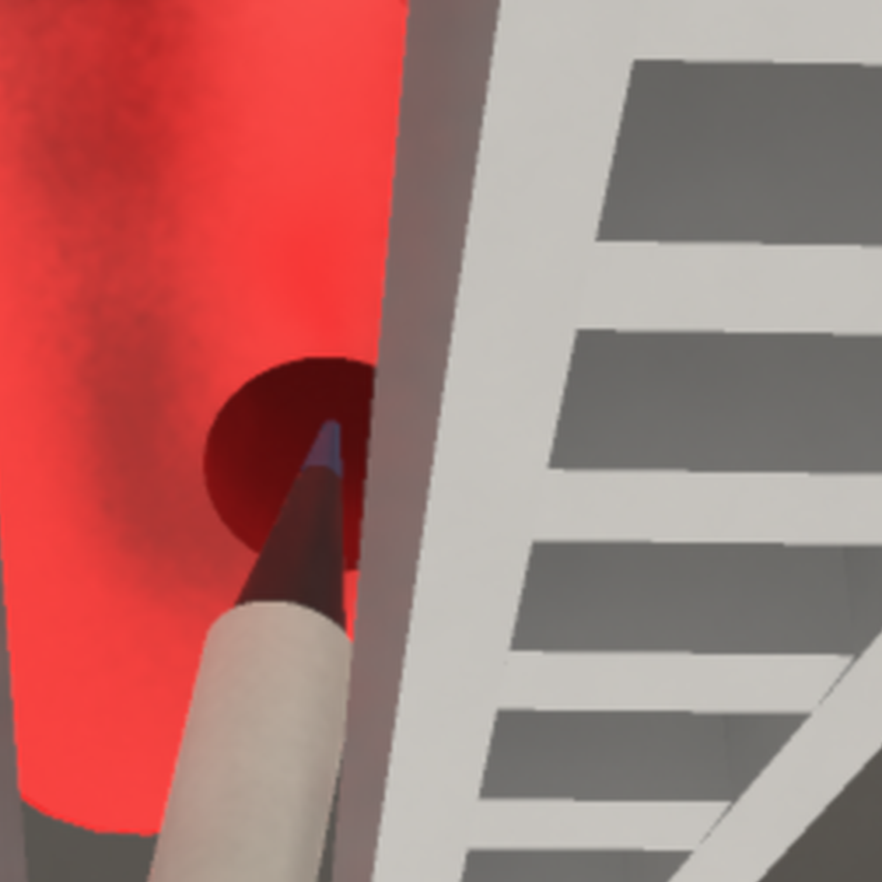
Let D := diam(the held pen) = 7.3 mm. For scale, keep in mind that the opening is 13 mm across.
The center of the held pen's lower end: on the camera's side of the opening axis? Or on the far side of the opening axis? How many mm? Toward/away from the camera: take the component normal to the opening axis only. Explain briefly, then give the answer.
Leading end at [331, 426], opening at [326, 468]
Gap along the axis ≈ 3.9 mm
Pushed straight in, it lands at [333, 385]
Its miss has a component of 82.5 px towards the camera
Scale that way ≈ 17.08 px/mm
Offset = 82.5 / 17.08 = 4.8 mm
So: 4.8 mm to the camera's side

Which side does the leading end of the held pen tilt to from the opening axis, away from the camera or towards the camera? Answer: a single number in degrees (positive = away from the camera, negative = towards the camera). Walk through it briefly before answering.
If it were straight, the held pen would be seen about 31° from end-on
It's seen about 43° from end-on
Its rear end leans 43 - 31 = 12° away from the camera, so its leading end points towards the camera
So: -12

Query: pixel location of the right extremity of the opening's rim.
[450, 473]

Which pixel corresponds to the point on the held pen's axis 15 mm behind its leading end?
[284, 641]

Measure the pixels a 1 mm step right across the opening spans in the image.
19.0

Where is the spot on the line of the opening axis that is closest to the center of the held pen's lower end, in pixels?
[324, 509]

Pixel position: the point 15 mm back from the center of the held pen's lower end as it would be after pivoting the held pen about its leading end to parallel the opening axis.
[323, 596]

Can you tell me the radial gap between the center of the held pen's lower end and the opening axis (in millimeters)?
4.8
